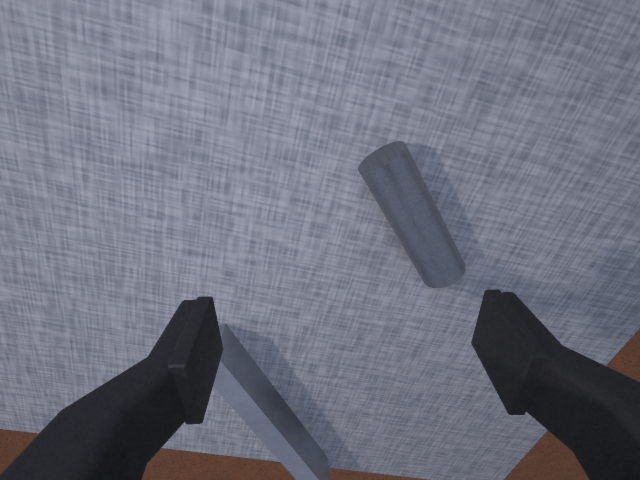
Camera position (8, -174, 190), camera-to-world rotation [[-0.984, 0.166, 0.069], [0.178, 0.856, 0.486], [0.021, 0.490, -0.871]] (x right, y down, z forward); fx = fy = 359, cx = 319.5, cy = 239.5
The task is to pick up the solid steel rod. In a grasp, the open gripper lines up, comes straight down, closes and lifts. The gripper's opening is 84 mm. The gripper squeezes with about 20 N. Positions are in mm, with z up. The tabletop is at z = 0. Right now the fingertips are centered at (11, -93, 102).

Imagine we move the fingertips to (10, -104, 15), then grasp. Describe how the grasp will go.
A finger hits the solid steel rod on the way in.

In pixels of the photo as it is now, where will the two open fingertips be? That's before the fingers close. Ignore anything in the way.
(252, 191) and (413, 188)

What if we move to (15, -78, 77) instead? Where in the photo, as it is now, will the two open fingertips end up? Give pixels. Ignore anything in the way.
(235, 309) and (441, 304)

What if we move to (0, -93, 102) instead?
(253, 318) and (513, 311)

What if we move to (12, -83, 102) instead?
(224, 344) and (473, 338)

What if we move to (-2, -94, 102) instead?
(255, 314) and (517, 307)

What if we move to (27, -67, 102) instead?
(197, 383) and (429, 376)

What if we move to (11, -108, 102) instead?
(202, 286) and (478, 280)

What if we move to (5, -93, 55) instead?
(255, 246) and (447, 242)

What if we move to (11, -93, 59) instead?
(241, 253) and (436, 249)
